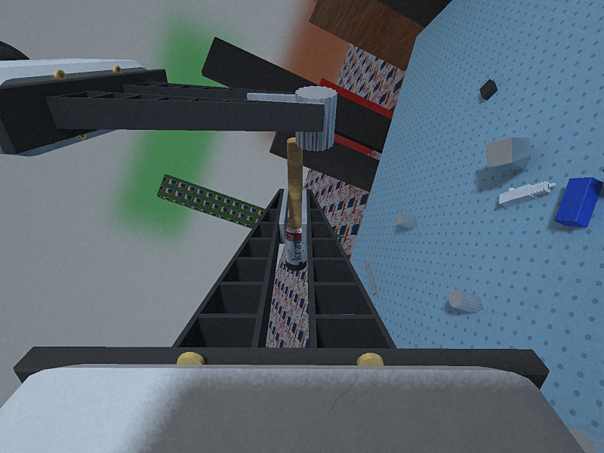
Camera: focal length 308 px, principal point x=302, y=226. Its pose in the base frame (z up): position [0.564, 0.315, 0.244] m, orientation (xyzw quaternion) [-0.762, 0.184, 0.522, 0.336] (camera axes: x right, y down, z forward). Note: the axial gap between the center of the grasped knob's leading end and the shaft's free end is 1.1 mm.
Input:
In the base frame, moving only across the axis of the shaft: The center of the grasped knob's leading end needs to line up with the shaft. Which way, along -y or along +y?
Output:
+y

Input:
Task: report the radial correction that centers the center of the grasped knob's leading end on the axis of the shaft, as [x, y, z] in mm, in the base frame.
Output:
[-5.1, 6.9, 8.4]

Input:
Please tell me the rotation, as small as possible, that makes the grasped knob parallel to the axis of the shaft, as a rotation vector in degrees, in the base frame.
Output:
[-2, -1, 6]

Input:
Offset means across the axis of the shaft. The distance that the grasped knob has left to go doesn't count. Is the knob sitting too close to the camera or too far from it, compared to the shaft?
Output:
Too close

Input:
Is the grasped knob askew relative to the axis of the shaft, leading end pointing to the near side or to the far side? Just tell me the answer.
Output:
Far side

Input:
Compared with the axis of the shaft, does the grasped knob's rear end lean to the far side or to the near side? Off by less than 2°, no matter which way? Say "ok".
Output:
Near side

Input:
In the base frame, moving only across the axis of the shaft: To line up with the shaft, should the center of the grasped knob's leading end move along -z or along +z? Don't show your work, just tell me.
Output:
+z
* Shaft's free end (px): x=294, y=139
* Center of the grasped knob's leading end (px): x=314, y=142
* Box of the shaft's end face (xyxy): [288, 137, 301, 141]
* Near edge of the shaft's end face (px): x=294, y=141
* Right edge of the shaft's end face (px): x=301, y=139
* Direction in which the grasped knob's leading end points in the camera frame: [-0.01, 0.76, 0.65]
